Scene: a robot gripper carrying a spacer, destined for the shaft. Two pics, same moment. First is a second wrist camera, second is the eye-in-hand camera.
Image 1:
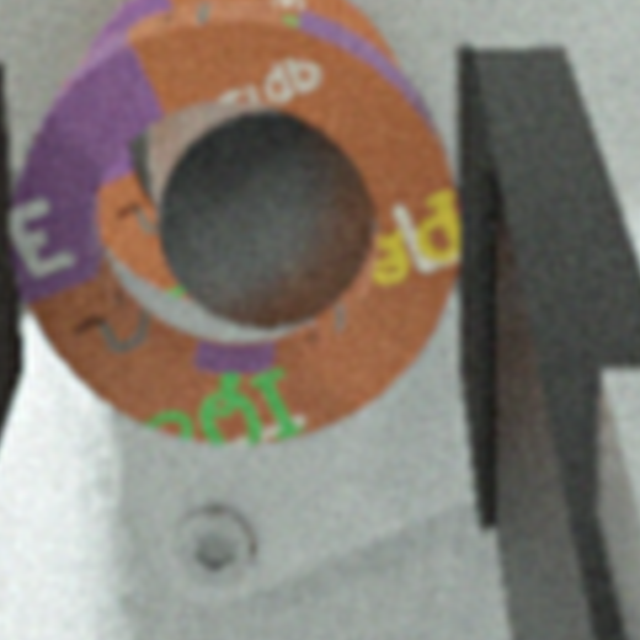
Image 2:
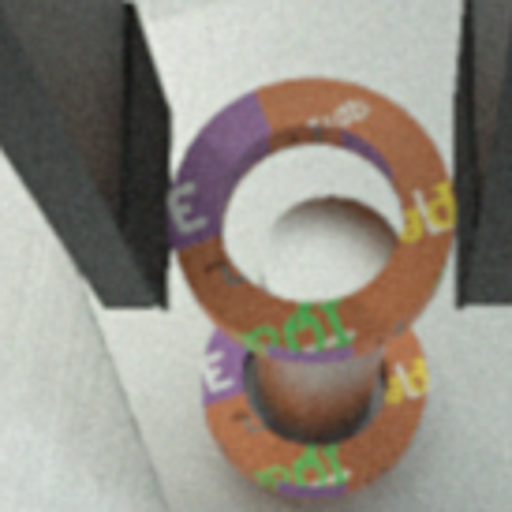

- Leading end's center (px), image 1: (237, 211)
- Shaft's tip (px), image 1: (268, 221)
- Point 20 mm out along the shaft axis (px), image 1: (292, 290)
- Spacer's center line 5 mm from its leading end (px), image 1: (233, 237)
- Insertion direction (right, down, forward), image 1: [0.00, -0.26, 0.96]
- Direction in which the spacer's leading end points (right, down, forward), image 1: [0.09, -0.39, 0.92]
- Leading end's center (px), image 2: (314, 230)
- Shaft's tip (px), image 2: (333, 260)
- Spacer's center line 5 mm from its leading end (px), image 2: (311, 213)
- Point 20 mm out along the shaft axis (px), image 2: (348, 164)
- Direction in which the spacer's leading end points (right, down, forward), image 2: [0.01, 0.18, 0.98]
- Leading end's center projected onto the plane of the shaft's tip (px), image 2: (312, 246)
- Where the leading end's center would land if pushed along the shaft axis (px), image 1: (234, 201)
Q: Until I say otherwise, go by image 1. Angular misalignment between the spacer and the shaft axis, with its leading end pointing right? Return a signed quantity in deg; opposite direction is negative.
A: +5
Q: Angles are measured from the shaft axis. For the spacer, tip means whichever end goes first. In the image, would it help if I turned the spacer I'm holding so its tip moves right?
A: No
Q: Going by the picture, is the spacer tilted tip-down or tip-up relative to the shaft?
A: tip-up
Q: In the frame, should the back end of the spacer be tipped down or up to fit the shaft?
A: up
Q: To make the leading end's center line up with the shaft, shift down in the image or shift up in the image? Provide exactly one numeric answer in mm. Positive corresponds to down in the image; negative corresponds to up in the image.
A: +1
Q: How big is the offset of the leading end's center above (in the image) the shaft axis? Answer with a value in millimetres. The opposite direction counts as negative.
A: +1
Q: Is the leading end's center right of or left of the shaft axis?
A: Left
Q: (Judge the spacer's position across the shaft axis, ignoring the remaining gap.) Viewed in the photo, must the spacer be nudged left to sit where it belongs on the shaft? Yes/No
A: No
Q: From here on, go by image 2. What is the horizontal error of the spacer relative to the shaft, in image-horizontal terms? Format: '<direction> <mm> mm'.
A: left 2 mm
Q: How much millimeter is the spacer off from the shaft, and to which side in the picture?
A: 2 mm to the left
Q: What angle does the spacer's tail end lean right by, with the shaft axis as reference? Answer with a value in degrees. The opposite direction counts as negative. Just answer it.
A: -5
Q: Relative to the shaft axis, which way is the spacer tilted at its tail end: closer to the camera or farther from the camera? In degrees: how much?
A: Closer, 8°
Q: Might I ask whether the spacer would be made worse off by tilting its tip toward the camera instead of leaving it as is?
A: No
